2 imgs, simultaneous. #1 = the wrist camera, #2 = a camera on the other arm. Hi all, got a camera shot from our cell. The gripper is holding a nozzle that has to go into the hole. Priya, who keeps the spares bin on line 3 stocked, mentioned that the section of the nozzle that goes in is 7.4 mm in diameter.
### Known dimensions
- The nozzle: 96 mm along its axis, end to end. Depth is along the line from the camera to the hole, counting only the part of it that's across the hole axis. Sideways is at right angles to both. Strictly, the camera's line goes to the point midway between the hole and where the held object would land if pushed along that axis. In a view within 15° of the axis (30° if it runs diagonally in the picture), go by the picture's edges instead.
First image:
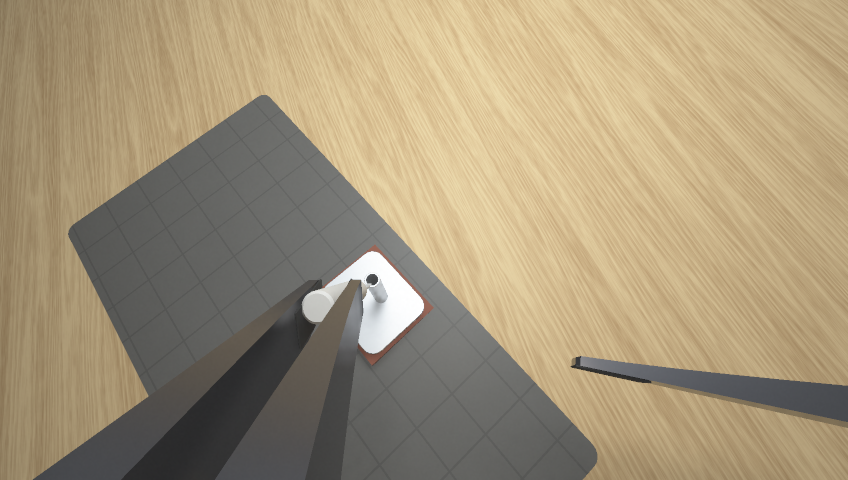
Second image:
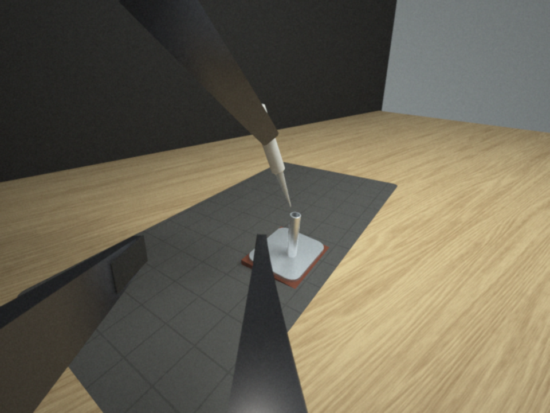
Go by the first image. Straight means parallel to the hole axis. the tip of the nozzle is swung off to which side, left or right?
right
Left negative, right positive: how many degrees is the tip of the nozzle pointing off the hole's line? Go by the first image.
12°
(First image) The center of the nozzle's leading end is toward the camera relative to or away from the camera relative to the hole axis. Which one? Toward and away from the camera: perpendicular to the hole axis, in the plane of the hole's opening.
Toward
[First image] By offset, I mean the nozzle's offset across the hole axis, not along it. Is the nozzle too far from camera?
No
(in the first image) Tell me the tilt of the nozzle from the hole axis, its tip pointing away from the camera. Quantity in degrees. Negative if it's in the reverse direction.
+17
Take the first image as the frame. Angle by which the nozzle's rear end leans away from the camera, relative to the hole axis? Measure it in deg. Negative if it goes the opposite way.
-17
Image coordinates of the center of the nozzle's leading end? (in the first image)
[370, 284]
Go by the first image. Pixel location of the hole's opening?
[372, 279]
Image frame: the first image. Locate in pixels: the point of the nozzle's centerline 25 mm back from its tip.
[361, 288]
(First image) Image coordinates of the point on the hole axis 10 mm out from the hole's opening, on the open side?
[369, 275]
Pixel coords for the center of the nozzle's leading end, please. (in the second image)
[290, 206]
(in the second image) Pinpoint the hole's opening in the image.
[295, 214]
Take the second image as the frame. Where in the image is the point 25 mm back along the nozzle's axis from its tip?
[282, 184]
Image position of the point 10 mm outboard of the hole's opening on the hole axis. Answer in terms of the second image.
[296, 205]
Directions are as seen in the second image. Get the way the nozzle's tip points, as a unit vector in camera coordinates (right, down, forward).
[0.30, 0.80, 0.52]
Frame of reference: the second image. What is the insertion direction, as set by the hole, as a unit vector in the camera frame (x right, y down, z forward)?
[-0.05, 0.87, 0.50]
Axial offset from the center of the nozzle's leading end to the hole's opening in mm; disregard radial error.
10.5 mm
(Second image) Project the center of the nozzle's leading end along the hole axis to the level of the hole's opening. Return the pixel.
[289, 215]
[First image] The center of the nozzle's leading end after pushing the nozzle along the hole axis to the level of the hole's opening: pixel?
[372, 288]
